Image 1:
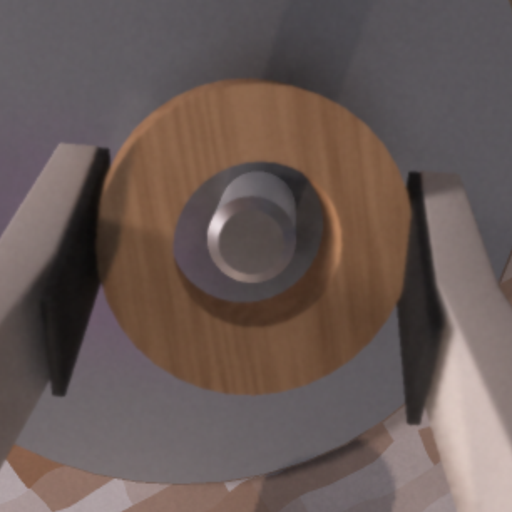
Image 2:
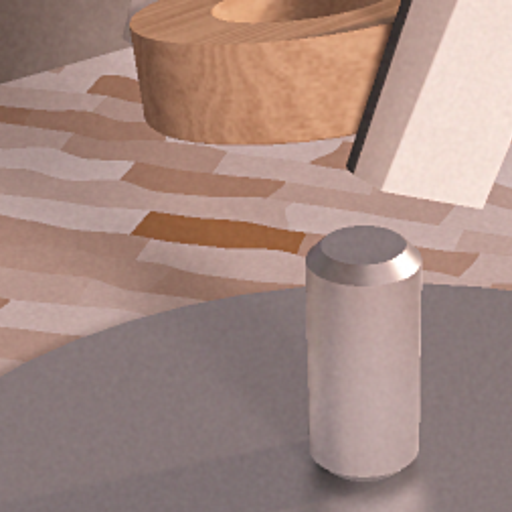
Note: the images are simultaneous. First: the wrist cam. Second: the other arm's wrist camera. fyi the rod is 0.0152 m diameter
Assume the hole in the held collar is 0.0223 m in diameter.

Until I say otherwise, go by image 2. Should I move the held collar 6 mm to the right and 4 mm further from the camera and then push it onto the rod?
Not yet. Tilt the held collar's tail end 6.3° to the right and 8.8° nearer to the camera, pivoting on its leading end. Then make that move, and push it straight on.
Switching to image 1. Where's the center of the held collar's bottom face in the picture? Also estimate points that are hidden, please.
(246, 227)
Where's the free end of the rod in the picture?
(251, 242)
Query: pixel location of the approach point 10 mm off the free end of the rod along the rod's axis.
(248, 256)
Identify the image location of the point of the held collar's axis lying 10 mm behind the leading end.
(256, 243)
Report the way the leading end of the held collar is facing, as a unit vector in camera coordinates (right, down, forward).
[-0.15, -0.26, 0.95]
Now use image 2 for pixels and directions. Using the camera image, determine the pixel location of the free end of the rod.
(363, 244)
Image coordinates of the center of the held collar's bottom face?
(315, 95)
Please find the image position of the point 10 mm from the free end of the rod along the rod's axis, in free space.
(363, 173)
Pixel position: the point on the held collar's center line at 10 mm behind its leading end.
(305, 12)
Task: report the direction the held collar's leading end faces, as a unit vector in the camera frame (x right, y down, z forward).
[0.12, 0.89, 0.44]
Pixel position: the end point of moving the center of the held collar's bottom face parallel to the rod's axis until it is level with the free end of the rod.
(318, 260)
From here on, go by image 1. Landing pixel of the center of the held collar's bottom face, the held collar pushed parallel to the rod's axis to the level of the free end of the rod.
(253, 200)
